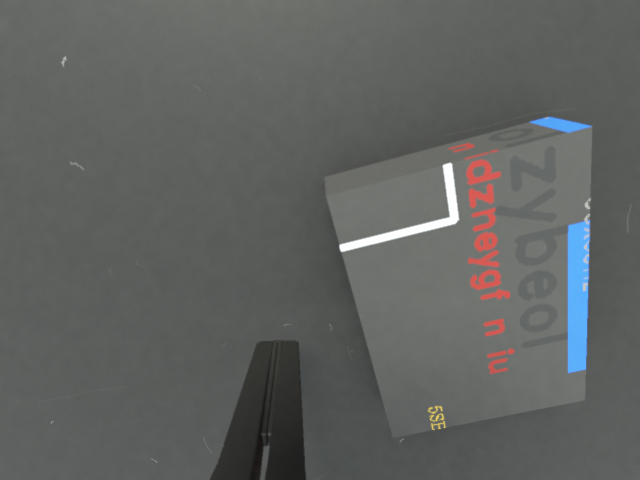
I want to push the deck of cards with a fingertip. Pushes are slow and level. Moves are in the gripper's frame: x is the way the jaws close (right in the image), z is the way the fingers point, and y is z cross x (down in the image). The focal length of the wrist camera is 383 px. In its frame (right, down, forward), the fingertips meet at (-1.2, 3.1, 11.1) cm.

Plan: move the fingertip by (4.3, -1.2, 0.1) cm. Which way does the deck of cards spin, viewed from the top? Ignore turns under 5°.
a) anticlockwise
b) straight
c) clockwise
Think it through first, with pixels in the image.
The push goes from (278, 345) to (430, 308).
In the image, it goes mostly right.
The center of mass is at (462, 295). Projected to the push's height, it's at (466, 301).
The push's line passes through the center of mass.
Pushing right, through the center of mass, slides it with almost no turn.
Answer: b

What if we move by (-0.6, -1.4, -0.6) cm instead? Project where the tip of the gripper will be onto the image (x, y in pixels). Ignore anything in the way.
(250, 319)
